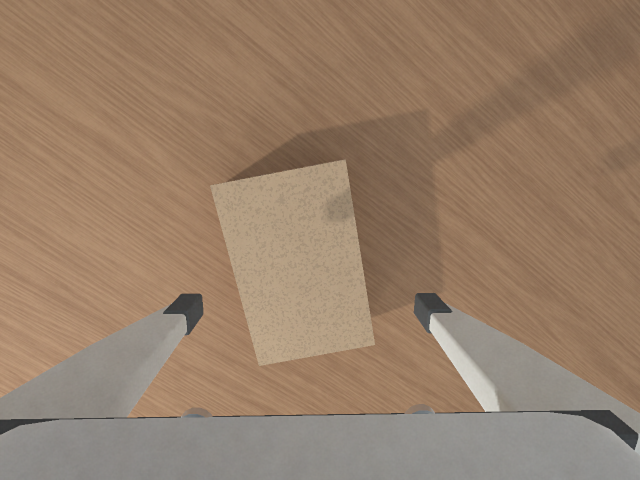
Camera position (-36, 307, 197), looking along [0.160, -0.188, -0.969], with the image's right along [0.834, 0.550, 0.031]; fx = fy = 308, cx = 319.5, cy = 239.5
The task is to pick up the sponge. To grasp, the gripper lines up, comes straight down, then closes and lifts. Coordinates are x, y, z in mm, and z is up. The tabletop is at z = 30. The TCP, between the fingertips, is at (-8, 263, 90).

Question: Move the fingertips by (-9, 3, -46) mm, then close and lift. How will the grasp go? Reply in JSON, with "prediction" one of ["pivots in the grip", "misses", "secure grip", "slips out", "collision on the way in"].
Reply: {"prediction": "secure grip"}

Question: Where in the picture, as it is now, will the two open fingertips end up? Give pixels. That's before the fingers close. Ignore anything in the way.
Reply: (221, 250) and (376, 251)
